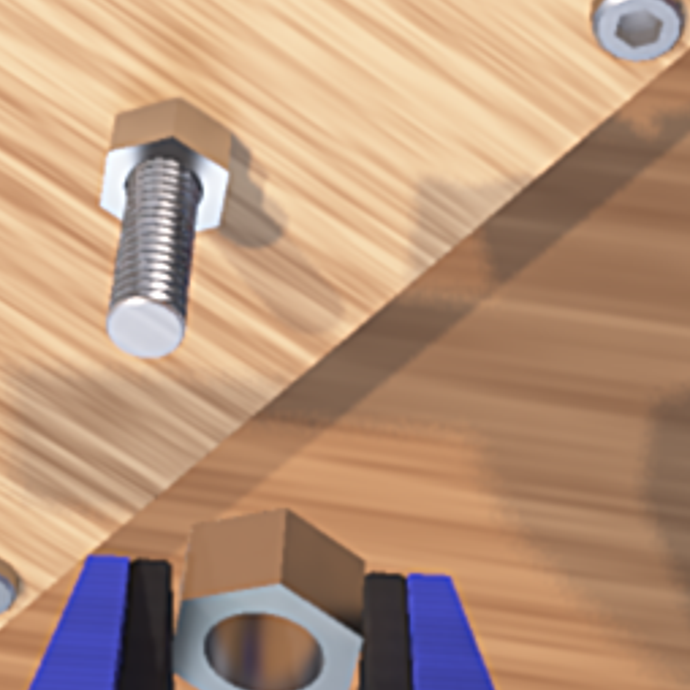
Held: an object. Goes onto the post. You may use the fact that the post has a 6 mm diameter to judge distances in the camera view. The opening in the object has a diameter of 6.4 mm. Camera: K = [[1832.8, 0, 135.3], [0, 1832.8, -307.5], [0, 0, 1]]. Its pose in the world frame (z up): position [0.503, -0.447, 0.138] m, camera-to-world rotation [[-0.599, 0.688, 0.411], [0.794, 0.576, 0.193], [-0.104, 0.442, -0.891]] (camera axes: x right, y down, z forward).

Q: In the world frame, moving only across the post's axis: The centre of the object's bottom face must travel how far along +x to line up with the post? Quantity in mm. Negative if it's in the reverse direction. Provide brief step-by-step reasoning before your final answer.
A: Move right ≈ -9.3 mm, along [-0.56, 0.83, 0.00]
Move to the far side ≈ 12.6 mm, along [0.83, 0.56, 0.00]
x: -9.3 × -0.56 + 12.6 × 0.83 = 15.7 mm
Answer: 15.7

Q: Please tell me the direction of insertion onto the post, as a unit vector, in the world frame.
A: [0.00, 0.00, -1.00]

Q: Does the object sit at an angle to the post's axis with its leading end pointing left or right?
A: Right

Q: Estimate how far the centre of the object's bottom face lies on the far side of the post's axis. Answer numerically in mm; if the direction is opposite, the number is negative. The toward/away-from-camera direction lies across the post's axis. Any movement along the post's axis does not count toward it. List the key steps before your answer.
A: Leading end at (270, 572), post at (145, 330)
Gap along the axis ≈ 28.8 mm
Pushed straight on, it lands at (287, 212)
Its miss has a component of 133.4 px to the near side
Scale that way ≈ 10.59 px/mm
Offset = 133.4 / 10.59 = 12.6 mm
Answer: -12.6

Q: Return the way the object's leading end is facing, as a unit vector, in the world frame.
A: [-0.01, 0.04, -1.00]

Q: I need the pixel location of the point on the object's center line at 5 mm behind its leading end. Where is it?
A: (263, 652)

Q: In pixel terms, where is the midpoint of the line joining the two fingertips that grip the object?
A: (266, 633)

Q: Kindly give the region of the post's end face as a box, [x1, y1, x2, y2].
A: [105, 300, 184, 359]

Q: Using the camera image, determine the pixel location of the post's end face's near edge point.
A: (147, 300)

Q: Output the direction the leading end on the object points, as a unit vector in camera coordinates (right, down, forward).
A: [0.14, -0.43, 0.89]
